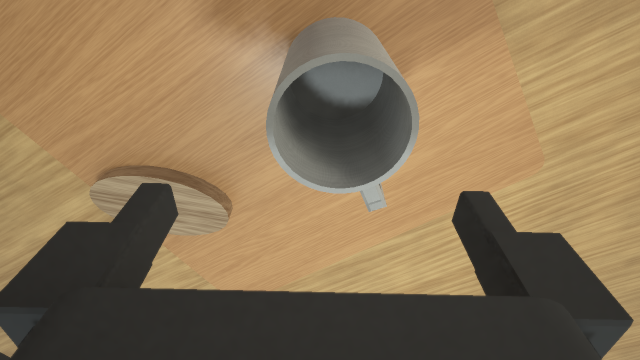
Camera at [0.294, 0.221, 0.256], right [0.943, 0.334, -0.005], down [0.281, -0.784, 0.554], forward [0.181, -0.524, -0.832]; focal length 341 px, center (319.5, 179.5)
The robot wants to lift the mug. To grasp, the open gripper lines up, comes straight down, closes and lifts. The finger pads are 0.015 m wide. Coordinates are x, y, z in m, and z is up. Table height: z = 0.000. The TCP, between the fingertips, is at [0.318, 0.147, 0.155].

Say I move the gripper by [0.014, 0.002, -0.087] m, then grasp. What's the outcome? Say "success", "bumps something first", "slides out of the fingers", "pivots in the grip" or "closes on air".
success

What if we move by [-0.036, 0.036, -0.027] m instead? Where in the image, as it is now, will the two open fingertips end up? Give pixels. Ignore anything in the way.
[111, 54] and [398, 62]

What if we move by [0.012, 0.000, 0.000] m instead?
[208, 209] and [483, 215]

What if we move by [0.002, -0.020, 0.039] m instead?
[130, 328] and [468, 335]

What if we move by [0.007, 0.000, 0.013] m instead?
[184, 228] and [486, 235]

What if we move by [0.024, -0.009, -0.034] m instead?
[250, 185] and [466, 190]
